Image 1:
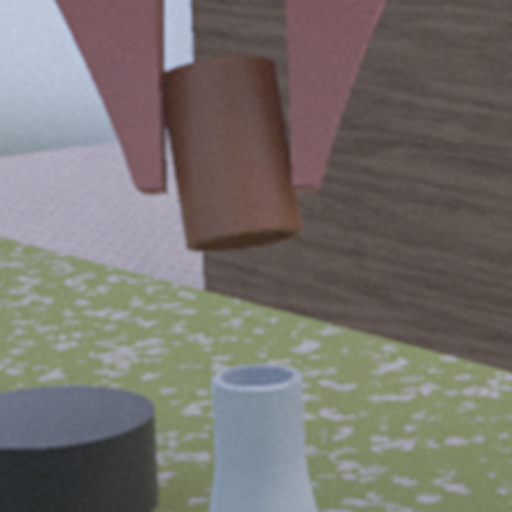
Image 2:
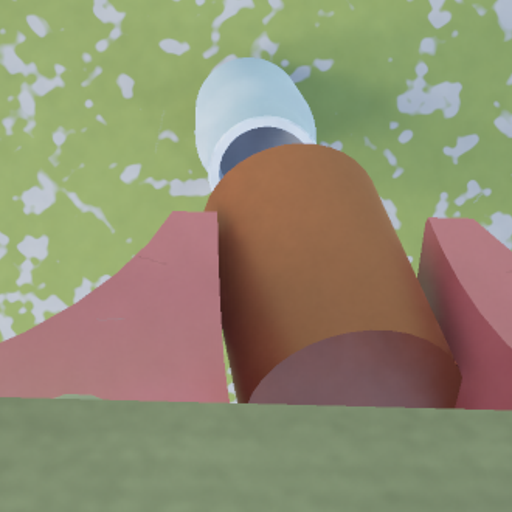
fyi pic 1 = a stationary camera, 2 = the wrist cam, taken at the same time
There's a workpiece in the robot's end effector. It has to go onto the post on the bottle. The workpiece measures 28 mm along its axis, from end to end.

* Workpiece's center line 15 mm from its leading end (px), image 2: x=320, y=310
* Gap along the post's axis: 22.9 mm
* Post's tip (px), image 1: x=257, y=376
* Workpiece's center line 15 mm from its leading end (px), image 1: x=230, y=150
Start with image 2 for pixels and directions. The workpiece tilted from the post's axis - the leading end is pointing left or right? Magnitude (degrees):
7 degrees left
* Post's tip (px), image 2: x=266, y=173
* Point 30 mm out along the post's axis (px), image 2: x=285, y=239
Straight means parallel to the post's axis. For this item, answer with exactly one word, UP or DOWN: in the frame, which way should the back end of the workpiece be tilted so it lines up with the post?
UP
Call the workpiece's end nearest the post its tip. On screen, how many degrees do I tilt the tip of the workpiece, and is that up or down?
20°, down
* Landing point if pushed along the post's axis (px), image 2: x=274, y=171
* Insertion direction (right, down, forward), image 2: [0.01, -0.27, 0.96]
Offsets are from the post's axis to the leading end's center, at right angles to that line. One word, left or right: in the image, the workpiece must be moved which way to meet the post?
left
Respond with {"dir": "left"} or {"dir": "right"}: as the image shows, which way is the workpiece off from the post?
{"dir": "right"}
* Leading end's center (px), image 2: x=289, y=217
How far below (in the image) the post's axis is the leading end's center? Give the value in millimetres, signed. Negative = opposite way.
-0.3
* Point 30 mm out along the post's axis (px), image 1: x=249, y=197
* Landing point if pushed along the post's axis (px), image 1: x=250, y=377
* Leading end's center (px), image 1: x=244, y=241
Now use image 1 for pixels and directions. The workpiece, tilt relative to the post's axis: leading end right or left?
Right
